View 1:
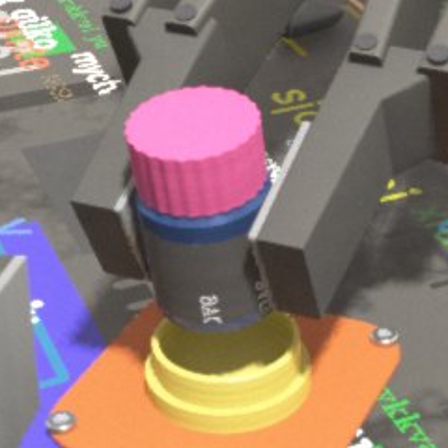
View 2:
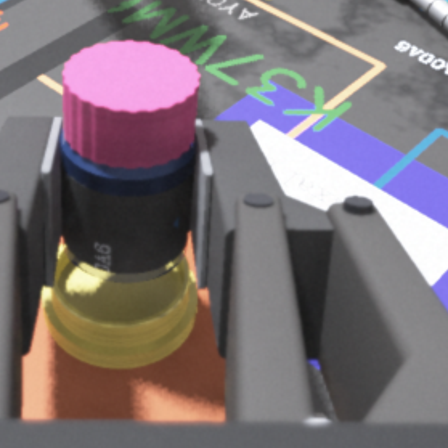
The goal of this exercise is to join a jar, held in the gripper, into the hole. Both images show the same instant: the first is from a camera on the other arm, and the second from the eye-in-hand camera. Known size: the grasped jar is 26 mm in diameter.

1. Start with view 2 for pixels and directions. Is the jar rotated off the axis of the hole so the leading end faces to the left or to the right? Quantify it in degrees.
1° left
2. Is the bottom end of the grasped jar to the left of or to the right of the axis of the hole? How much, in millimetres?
0.9 mm right
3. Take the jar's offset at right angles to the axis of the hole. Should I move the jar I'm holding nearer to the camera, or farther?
I should move it farther.
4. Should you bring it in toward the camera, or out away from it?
Out away from it
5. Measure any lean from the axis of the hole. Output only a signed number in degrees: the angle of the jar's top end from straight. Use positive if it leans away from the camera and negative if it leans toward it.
7
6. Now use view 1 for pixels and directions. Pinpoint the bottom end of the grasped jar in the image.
(221, 298)
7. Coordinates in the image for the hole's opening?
(226, 336)
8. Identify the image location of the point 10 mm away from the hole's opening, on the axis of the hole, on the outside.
(223, 295)
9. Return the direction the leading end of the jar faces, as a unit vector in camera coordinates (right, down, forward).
[0.05, 0.71, 0.70]
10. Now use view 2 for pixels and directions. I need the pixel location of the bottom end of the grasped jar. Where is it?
(124, 247)
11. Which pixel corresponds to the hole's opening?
(120, 270)
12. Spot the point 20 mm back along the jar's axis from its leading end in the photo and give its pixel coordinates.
(127, 169)
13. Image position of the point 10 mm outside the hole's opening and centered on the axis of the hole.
(120, 239)
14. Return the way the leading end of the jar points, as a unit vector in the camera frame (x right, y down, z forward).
[-0.04, 0.77, 0.64]
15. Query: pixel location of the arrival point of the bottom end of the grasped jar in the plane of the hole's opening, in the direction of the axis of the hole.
(124, 273)
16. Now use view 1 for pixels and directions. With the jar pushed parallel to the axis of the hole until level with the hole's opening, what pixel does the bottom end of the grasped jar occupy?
(224, 332)
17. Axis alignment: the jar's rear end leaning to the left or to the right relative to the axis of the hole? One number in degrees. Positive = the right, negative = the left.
-4
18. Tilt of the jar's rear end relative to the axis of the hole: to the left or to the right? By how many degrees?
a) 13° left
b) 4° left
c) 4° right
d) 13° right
b
